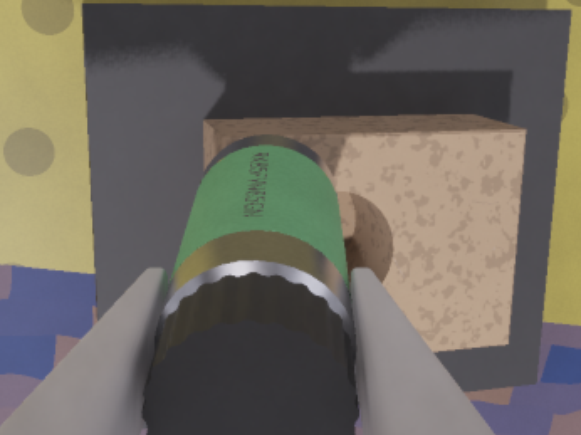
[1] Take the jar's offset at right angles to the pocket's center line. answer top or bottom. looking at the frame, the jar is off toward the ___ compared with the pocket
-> top
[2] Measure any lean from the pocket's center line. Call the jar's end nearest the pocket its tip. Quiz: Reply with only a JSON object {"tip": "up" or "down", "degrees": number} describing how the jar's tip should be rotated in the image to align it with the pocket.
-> {"tip": "down", "degrees": 8.5}
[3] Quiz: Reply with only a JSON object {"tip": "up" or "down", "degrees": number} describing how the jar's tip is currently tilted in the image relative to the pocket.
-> {"tip": "up", "degrees": 8.5}
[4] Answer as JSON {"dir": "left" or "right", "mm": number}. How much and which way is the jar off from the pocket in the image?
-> {"dir": "left", "mm": 18}
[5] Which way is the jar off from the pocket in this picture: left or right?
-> left
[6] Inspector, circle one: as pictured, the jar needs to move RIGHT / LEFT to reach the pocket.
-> Right
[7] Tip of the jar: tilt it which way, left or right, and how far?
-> 14.5° to the left
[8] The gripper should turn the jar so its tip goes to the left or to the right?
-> So the tip goes to the left.
